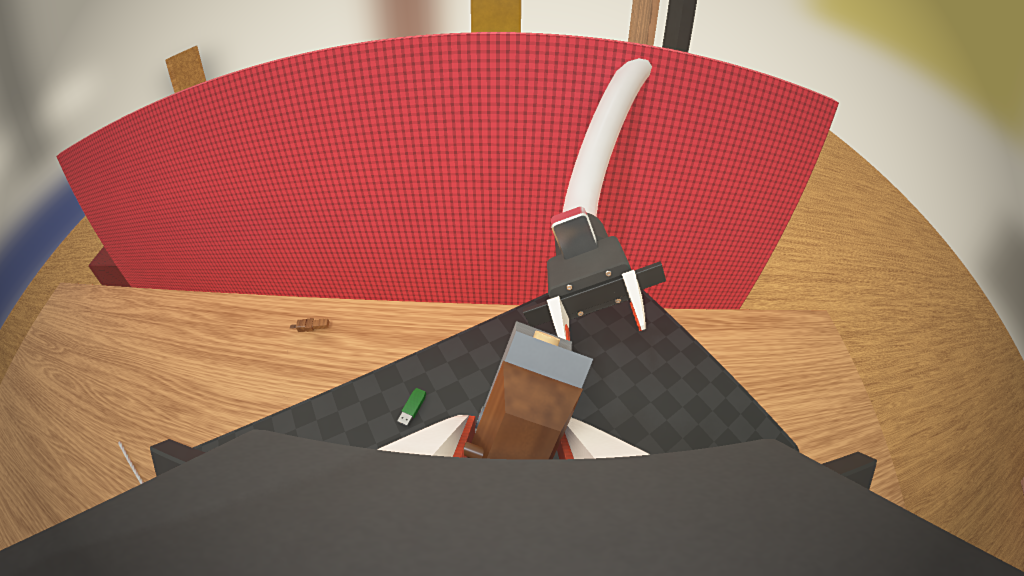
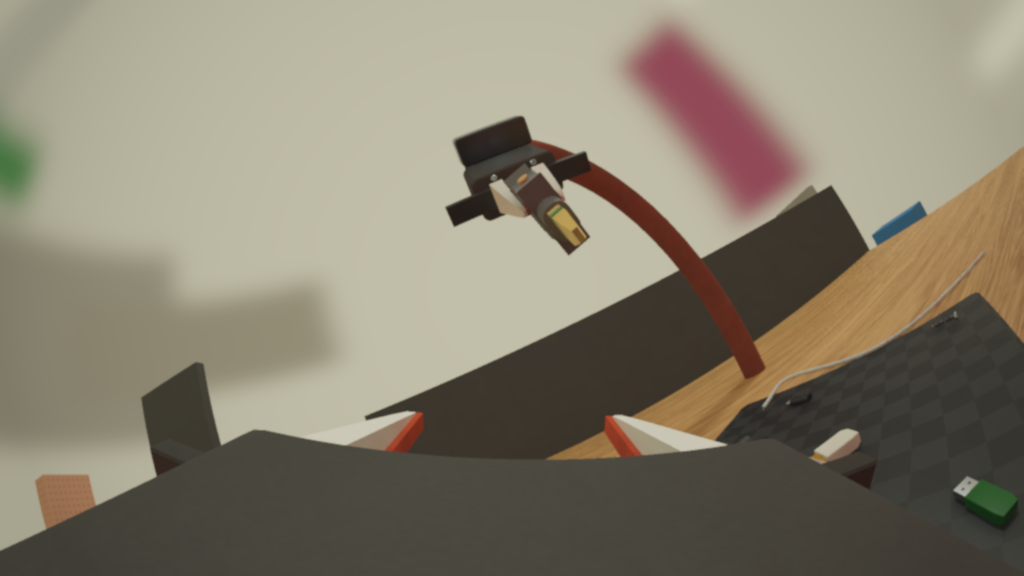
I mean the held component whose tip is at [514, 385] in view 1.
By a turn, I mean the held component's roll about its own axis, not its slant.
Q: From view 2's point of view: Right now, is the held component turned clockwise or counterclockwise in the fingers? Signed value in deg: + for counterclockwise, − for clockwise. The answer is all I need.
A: +20
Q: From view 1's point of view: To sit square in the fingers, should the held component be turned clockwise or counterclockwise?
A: Counterclockwise
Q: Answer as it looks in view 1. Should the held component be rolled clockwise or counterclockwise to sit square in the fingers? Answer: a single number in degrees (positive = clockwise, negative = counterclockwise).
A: -20
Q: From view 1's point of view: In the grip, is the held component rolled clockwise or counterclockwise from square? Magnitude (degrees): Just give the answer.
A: Clockwise, 20°
